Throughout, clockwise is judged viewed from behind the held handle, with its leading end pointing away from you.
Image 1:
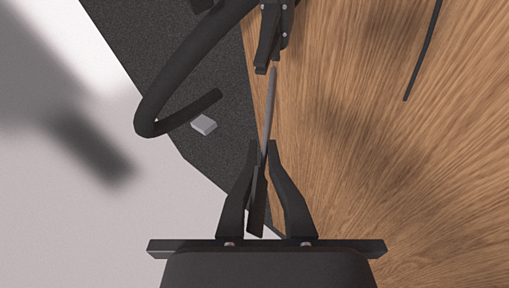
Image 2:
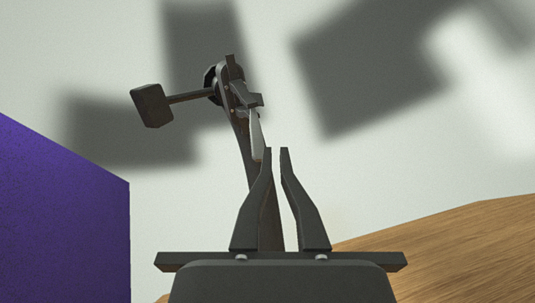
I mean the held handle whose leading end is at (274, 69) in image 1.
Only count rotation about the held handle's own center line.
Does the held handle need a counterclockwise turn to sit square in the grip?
no

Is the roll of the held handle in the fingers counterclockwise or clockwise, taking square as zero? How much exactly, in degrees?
15 degrees counterclockwise
